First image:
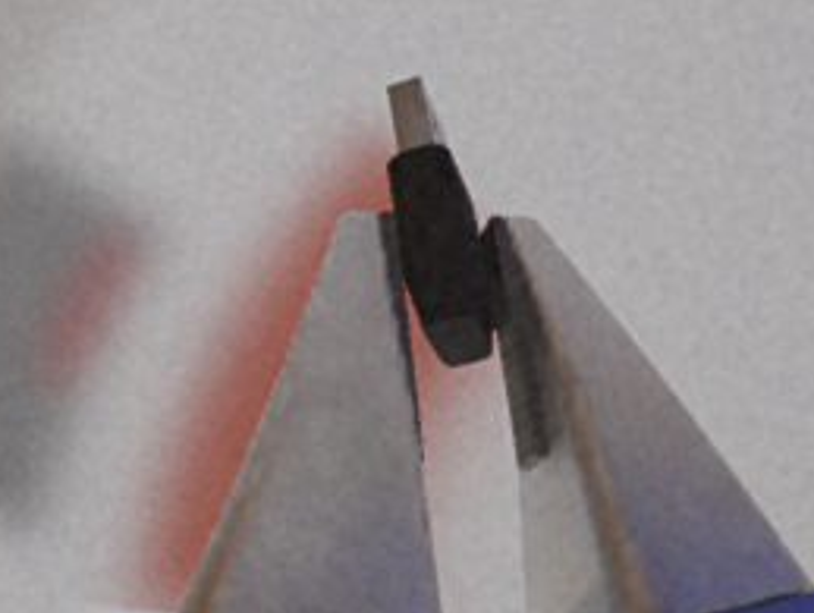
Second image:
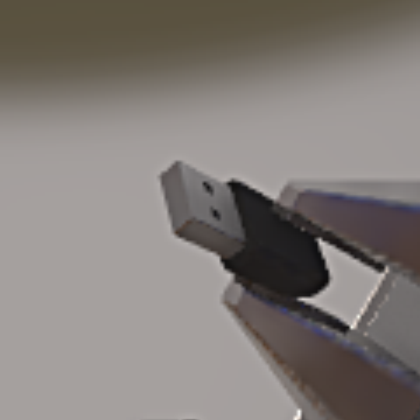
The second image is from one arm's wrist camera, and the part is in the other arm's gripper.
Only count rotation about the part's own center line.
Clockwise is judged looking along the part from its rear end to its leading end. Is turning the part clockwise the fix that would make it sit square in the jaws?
Yes
